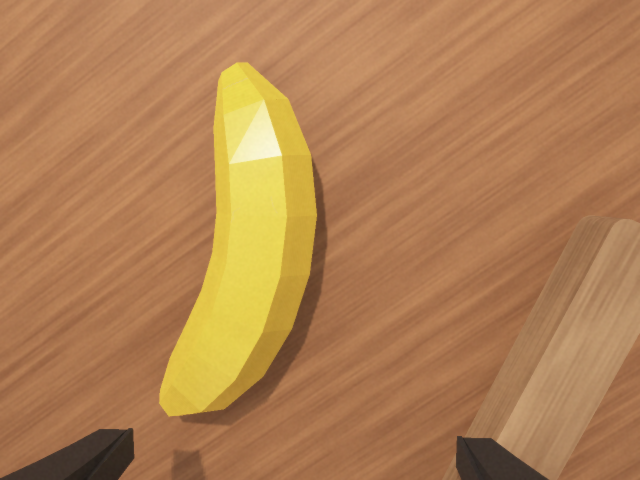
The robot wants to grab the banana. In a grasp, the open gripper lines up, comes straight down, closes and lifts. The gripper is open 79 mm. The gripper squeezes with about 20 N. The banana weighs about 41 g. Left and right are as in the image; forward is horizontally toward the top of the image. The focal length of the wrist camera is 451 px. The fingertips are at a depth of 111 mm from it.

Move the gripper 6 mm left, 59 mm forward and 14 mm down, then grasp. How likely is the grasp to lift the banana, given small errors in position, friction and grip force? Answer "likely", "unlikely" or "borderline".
borderline
